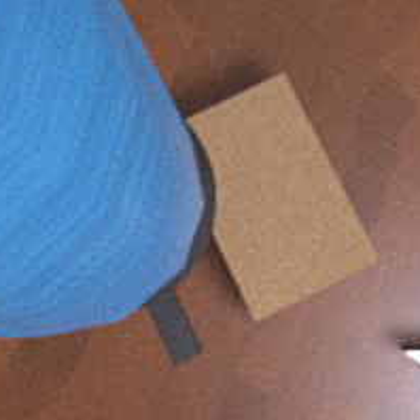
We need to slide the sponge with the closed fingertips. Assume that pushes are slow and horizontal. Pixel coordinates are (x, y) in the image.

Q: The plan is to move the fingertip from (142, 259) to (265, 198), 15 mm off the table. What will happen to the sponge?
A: It slides along with almost no turn.

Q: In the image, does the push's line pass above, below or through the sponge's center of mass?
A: Through it

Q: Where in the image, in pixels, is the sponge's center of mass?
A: (268, 195)

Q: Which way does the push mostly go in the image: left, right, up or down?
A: right
